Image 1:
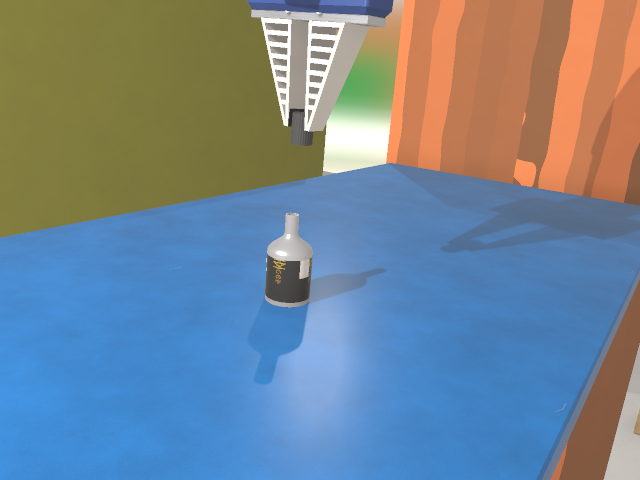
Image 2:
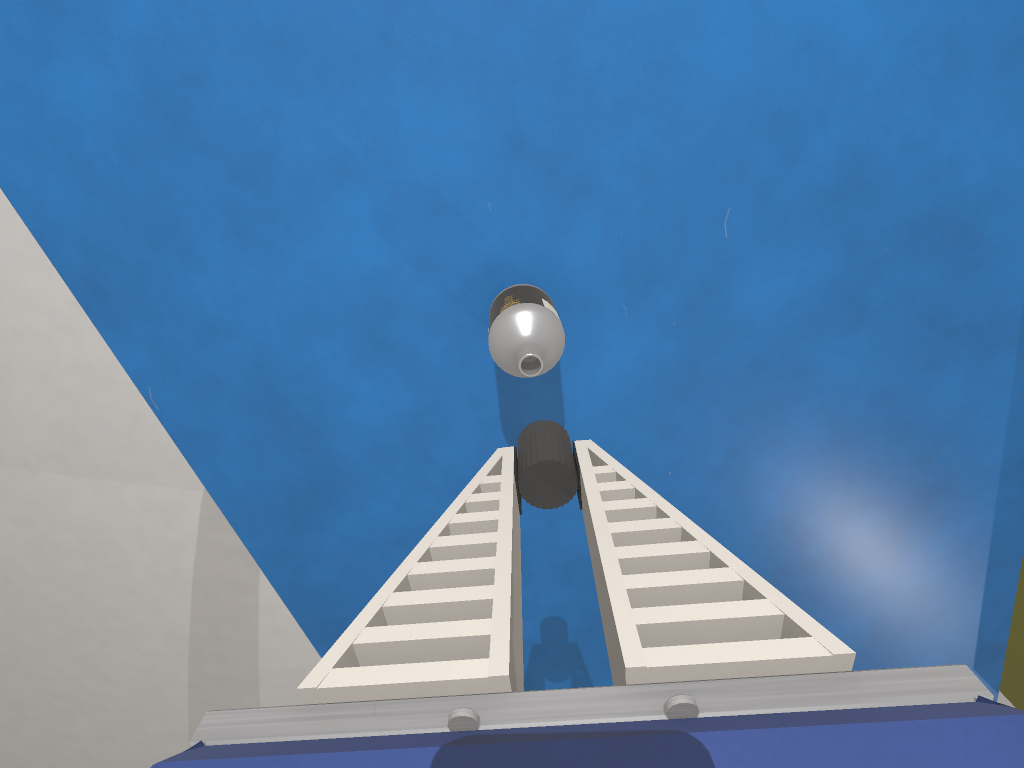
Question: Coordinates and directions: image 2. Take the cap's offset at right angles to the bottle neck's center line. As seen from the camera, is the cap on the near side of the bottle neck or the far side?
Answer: far

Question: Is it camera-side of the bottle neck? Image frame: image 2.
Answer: No.

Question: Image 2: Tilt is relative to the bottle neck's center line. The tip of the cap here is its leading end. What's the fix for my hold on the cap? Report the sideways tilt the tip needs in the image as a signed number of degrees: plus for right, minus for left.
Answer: -2°
